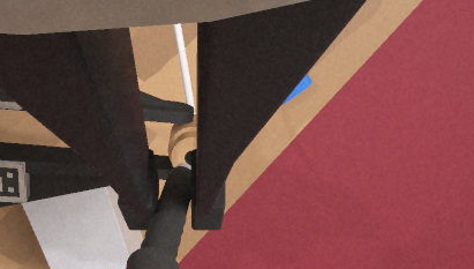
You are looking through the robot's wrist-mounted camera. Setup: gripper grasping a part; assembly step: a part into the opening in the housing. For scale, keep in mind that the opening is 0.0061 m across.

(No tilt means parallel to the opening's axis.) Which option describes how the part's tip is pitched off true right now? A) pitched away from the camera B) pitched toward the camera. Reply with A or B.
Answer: B
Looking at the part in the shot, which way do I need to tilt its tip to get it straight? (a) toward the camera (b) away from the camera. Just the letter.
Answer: b
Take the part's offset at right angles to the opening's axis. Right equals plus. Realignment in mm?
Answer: 2.9 mm
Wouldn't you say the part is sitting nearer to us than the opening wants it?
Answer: Yes
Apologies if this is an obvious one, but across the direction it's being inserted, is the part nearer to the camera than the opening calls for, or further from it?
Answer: nearer
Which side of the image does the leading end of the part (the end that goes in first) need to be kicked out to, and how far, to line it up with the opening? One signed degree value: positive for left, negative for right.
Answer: 6.4°
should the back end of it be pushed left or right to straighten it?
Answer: right
